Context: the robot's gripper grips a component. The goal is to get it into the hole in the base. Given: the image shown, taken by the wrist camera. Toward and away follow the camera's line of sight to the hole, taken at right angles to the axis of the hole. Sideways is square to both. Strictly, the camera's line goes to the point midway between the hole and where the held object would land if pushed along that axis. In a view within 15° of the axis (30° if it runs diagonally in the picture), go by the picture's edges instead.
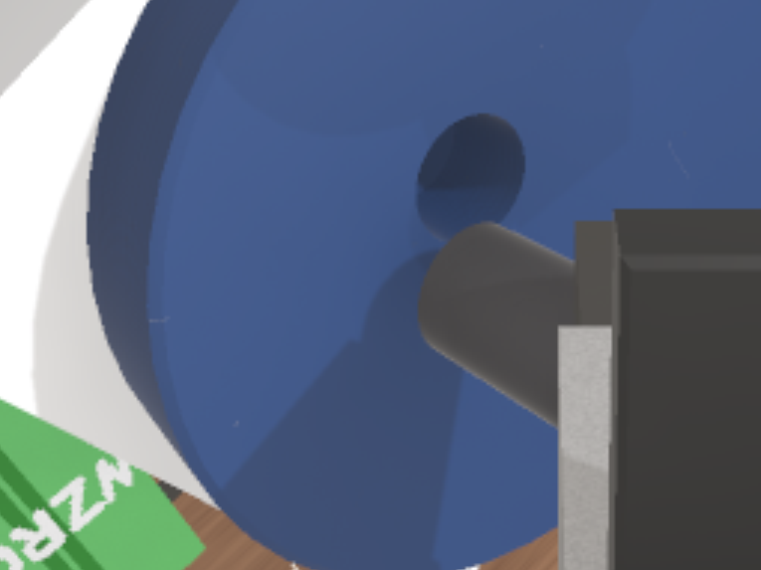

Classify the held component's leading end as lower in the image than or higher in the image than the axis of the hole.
lower
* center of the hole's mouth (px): [472, 178]
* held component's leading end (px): [470, 287]
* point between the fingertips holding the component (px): [657, 379]
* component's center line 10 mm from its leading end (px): [516, 313]
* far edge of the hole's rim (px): [513, 205]
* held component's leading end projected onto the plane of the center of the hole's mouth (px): [435, 264]
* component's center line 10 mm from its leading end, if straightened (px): [511, 314]
